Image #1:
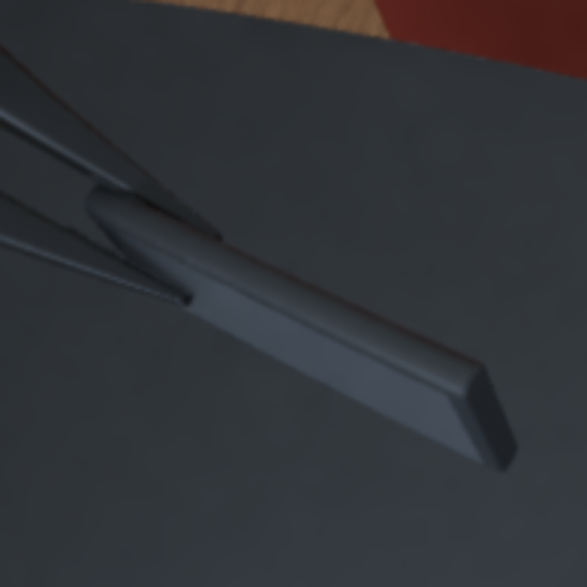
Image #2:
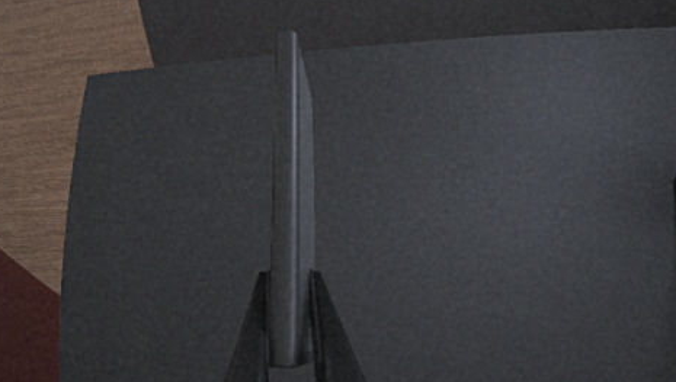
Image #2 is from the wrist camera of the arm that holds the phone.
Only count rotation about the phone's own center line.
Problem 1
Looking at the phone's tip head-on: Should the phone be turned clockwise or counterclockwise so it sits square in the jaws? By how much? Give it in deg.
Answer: counterclockwise, 12.0°
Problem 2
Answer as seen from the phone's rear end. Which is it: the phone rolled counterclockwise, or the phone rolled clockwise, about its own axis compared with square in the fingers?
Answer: counterclockwise
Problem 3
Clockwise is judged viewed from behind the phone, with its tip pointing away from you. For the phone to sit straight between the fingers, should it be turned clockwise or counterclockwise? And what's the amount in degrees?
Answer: clockwise, 12.0°
